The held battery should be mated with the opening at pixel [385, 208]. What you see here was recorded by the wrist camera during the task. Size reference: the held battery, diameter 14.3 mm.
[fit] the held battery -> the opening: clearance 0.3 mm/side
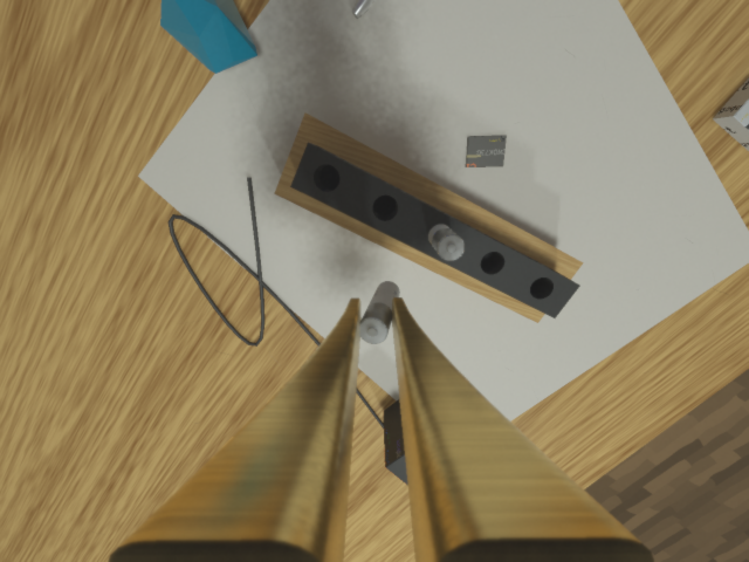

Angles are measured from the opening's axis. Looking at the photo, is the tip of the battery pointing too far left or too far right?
It's pointing too far right.

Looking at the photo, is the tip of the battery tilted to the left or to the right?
To the right.

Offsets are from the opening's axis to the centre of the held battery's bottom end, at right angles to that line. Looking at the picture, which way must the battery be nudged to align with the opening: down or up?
Up

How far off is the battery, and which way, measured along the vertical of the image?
49 mm toward the bottom

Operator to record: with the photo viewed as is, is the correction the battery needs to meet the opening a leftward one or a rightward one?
Leftward

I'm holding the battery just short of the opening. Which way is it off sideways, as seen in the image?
Right.

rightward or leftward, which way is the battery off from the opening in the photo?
rightward
